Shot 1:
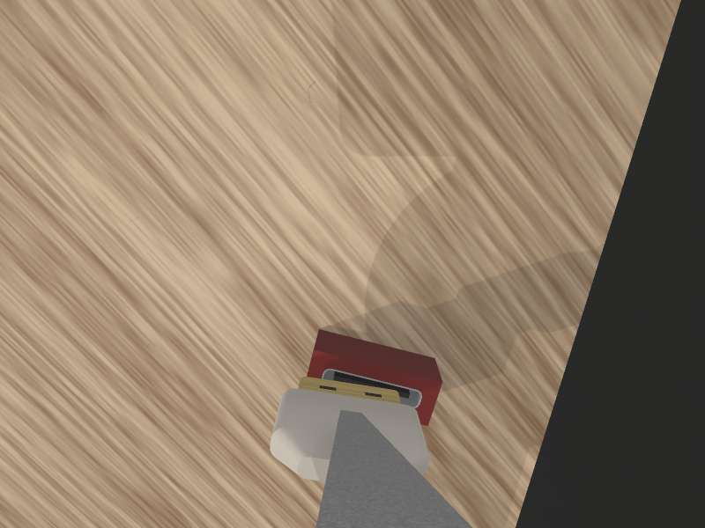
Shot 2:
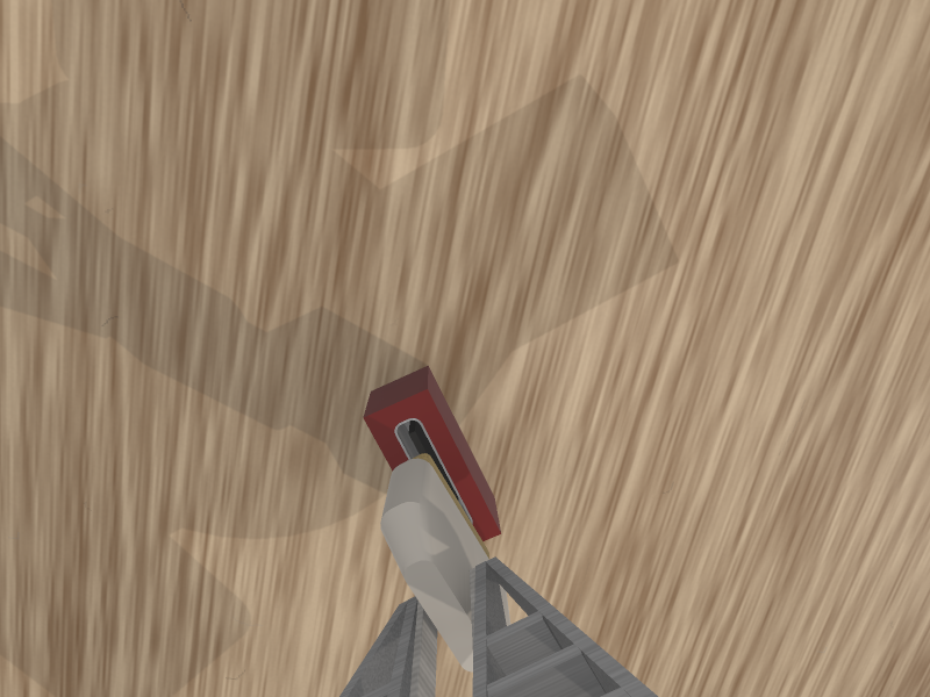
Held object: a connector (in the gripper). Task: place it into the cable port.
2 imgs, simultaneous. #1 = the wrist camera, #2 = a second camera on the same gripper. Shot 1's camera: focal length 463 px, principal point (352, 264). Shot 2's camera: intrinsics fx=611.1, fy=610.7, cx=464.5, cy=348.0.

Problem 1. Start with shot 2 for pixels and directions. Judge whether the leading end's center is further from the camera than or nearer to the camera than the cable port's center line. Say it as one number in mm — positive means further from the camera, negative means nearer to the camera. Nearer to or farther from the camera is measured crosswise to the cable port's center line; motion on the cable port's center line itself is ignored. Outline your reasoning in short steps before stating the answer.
Shot 2: leading end at (450, 509), cable port at (434, 477)
Shot 1: leading end at (348, 390), cable port at (371, 388)
Let g be the gap along the axis, d the offset away from shot 2's camera, and s the offset to the right in shot 2
s ≈ 2.8 mm
In shot 2 it looks 5.8 mm out along the axis: 0.47 g + 0.88 d - 0.02 s = 5.8
In shot 1 it looks 0.4 mm out along the axis: 0.48 g - 0.56 d + 0.67 s = 0.4
Solving: g = 2.9 mm, d = 5.1 mm
Final answer: 5.1

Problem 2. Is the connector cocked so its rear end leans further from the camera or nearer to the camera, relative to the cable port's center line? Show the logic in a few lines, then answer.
Leading end at (450, 509)
30 mm back along its center line: (449, 616)
If it were straight, that would be at (455, 623)
The difference has a component of 7.6 px nearer to the camera
At about 5.97 px/mm, that's 7.6 / 5.97 = 1.3 mm
Its rear end leans asin(1.3 / 30) = 2° that way, so its leading end points further from the camera
Final answer: Nearer

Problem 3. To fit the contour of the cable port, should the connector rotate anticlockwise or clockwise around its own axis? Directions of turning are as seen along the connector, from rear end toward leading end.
Clockwise

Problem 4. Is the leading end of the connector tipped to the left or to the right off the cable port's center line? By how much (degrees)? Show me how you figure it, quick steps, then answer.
Leading end at (450, 509)
30 mm back along its center line: (449, 616)
If it were straight, that would be at (455, 623)
The difference has a component of 5.8 px to the left
At about 7.17 px/mm, that's 5.8 / 7.17 = 0.8 mm
Its rear end leans asin(0.8 / 30) = 2° that way, so its leading end points to the right
Final answer: Right, 2 degrees

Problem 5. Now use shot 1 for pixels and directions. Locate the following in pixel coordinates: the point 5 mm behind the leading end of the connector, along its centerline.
(349, 401)

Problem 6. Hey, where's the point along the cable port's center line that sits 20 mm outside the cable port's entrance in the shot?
(372, 435)

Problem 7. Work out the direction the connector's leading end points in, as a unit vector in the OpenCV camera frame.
[-0.02, -0.24, 0.97]

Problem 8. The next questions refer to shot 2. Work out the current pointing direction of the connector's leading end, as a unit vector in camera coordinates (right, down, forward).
[-0.02, -0.24, 0.97]

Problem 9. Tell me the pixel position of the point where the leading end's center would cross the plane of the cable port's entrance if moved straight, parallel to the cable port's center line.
(449, 501)

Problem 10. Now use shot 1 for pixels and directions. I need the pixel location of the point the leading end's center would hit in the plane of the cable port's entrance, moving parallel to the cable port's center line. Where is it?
(349, 384)
